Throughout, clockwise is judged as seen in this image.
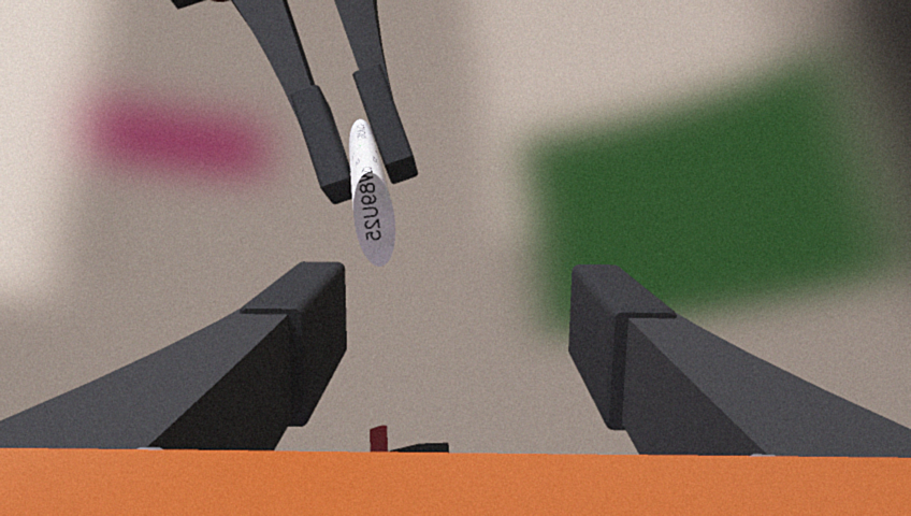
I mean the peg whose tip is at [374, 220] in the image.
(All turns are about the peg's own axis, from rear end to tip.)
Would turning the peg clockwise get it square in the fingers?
No

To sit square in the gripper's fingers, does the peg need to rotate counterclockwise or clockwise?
Counterclockwise
